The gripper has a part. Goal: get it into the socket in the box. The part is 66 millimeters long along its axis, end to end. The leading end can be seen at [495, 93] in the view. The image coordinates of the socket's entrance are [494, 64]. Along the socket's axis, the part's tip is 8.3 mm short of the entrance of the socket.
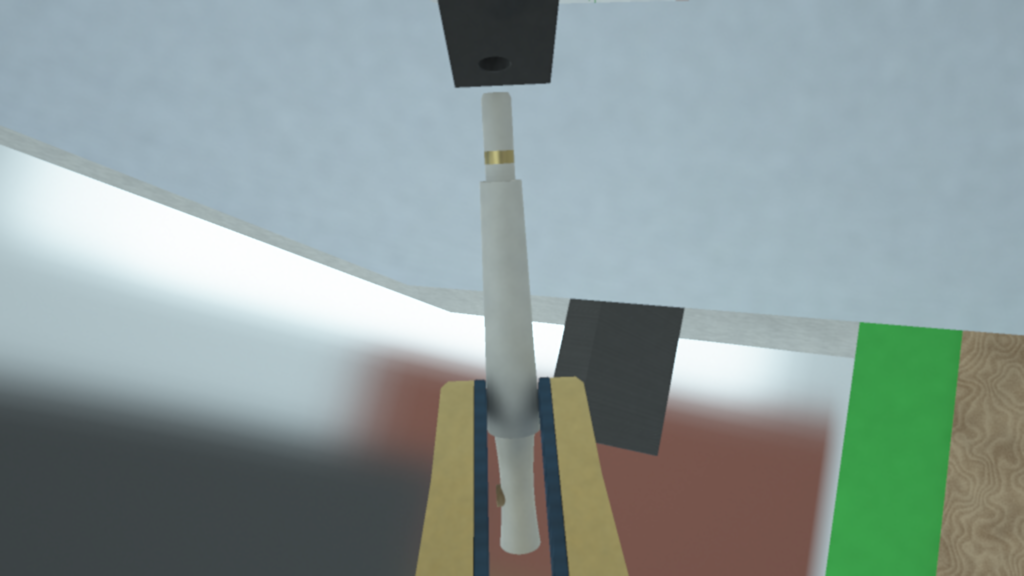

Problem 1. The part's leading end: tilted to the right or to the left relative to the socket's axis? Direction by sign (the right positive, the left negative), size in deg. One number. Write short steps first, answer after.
Leading end at [495, 93]
50 mm back along its center line: [514, 444]
If it were straight, that would be at [512, 479]
The difference has a component of 4.0 px to the right
At about 7.44 px/mm, that's 4.0 / 7.44 = 0.5 mm
Its tail end leans asin(0.5 / 50) = 1° that way, so its leading end points to the left
Final answer: -1
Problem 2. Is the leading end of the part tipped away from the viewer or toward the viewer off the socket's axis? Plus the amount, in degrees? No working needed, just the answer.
toward, 21 degrees
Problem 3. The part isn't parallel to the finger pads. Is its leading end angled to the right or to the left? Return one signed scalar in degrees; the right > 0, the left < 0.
-1
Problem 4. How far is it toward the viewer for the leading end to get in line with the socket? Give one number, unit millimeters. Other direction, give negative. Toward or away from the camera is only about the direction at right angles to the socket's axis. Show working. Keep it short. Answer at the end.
Leading end at [495, 93], socket at [494, 64]
Gap along the axis ≈ 8.3 mm
Pushed straight in, it lands at [493, 35]
Its miss has a component of 29.4 px toward the viewer
Scale that way ≈ 3.51 px/mm
Offset = 29.4 / 3.51 = 8.4 mm
Final answer: -8.4
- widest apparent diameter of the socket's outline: 31 px
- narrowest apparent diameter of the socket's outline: 15 px
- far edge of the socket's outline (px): [494, 72]
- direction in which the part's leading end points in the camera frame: [-0.05, -0.98, -0.20]
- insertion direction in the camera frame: [-0.05, -0.99, 0.16]
